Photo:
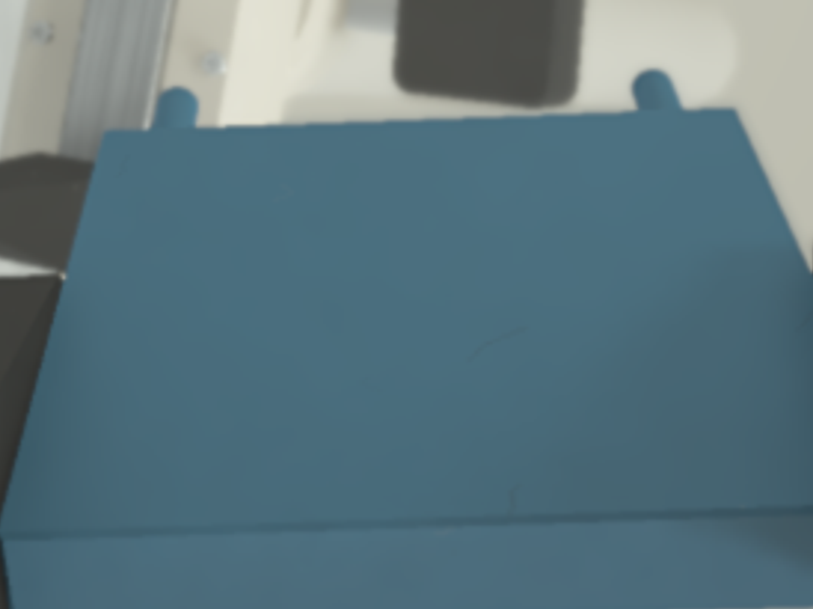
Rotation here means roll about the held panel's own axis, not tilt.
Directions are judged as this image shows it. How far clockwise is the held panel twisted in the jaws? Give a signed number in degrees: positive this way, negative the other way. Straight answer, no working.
2
